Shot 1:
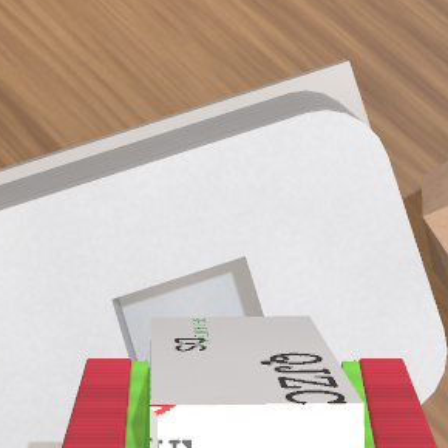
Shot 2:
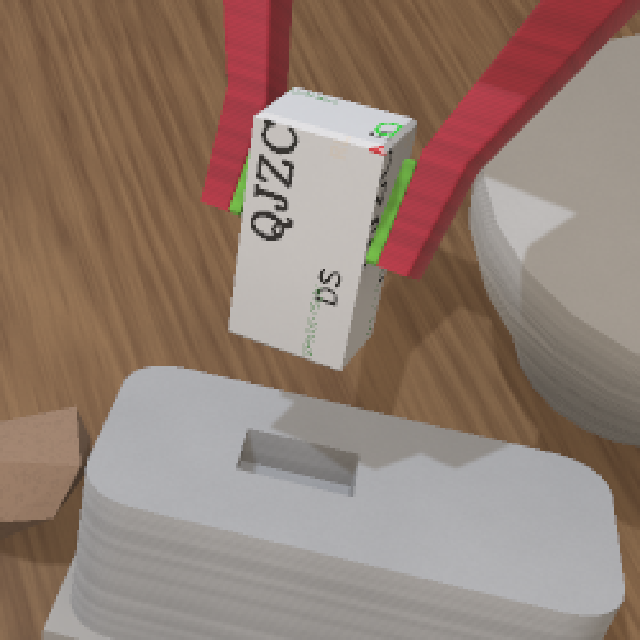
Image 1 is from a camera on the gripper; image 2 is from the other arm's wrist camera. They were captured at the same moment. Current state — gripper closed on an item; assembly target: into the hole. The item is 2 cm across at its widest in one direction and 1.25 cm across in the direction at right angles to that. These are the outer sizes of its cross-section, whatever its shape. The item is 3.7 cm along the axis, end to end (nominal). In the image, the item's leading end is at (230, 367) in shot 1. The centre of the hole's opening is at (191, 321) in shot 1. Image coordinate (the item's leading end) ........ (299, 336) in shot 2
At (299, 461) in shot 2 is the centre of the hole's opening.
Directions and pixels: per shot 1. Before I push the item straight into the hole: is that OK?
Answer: No. Tilt the item's back end 3° to the left and 4° further from the camera, pivoting on its tip. Turn it 17° anticlockwise, as seen from its back end. Move the item 5.0 mm to the left and 1.4 mm further from the camera. Then guide it straight in.
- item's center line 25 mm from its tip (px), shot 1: (247, 435)
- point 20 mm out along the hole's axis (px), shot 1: (190, 369)
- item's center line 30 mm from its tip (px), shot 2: (329, 161)
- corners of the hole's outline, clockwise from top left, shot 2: (247, 428), (360, 454), (353, 497), (235, 468)
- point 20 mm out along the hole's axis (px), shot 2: (324, 364)
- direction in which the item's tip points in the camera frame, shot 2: [-0.05, 0.73, 0.69]
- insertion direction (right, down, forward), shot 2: [-0.12, 0.75, 0.66]
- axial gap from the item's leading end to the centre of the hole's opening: 24.0 mm
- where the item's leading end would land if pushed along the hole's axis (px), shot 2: (270, 454)
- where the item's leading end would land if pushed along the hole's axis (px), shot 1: (225, 310)
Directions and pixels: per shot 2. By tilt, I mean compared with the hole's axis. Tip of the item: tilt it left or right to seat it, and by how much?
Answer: Left by 4°
